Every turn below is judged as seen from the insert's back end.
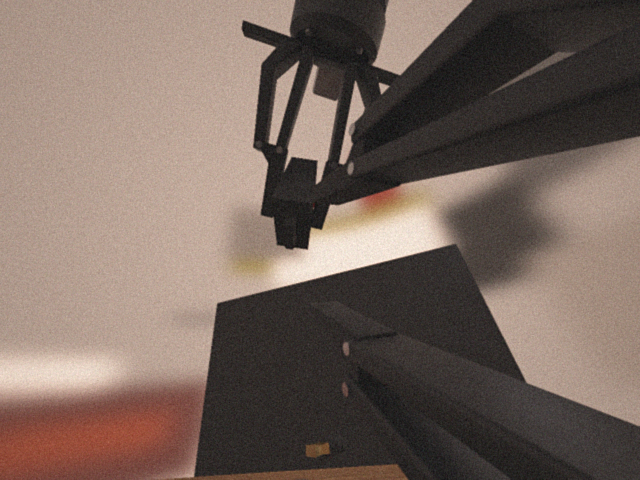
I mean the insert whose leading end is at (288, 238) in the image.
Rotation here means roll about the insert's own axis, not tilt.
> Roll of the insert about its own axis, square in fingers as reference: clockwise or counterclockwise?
Clockwise
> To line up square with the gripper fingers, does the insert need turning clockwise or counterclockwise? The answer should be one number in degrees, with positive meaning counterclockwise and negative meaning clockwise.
+9.9
